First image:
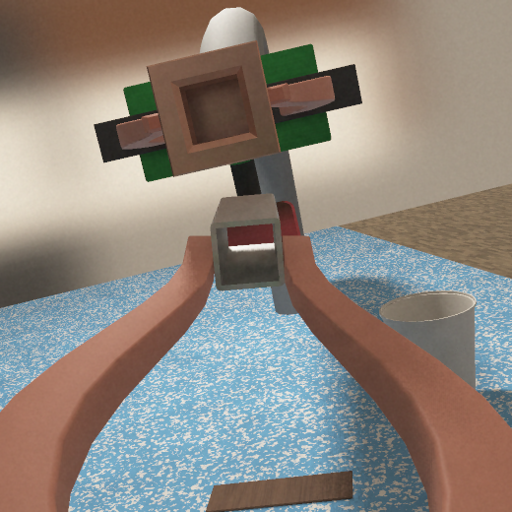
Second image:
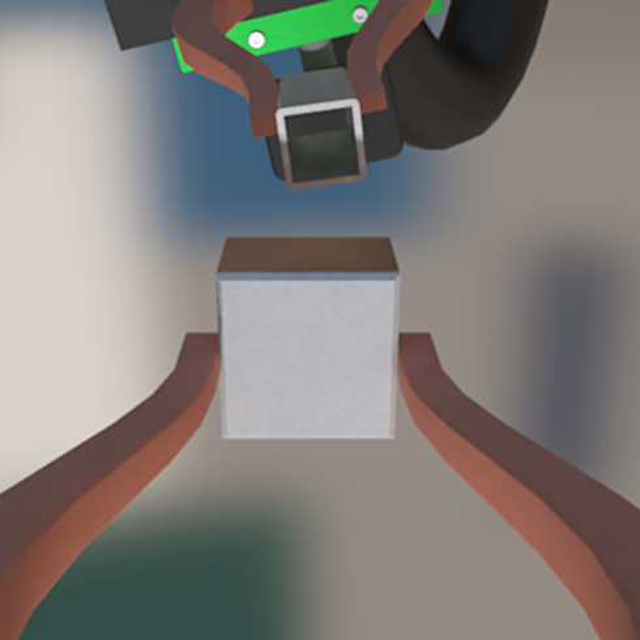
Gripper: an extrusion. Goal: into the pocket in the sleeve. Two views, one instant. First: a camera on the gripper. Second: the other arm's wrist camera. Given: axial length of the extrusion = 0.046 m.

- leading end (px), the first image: [249, 222]
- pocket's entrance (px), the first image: [214, 109]
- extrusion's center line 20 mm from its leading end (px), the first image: [248, 234]
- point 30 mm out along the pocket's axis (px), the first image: [208, 107]
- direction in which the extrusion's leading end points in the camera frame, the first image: [0.01, -0.21, 0.98]
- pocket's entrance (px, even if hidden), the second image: [308, 313]
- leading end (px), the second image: [322, 145]
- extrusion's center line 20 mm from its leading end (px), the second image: [319, 125]
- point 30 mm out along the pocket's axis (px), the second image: [308, 267]
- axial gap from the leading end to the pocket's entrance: 2.1 mm
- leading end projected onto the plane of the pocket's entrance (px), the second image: [322, 147]
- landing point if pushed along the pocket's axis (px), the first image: [249, 221]
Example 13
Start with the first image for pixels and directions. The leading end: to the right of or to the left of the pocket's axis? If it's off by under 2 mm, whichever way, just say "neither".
right
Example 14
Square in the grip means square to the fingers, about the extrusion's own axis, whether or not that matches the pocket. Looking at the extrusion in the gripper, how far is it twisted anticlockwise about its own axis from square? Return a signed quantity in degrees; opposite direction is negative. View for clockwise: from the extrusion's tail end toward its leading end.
5
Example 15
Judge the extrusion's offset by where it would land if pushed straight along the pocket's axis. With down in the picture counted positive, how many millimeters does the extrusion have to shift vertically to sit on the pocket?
-30.4 mm
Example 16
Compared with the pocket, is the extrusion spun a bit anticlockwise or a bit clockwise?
clockwise
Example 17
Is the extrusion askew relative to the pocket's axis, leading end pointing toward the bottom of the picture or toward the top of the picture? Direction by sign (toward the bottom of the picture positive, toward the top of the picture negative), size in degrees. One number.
-1
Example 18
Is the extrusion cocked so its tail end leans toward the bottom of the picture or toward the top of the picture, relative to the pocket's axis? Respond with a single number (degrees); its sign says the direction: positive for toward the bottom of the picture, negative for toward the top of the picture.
1
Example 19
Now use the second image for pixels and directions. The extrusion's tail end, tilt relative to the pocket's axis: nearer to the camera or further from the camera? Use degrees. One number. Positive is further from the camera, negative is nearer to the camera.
-1
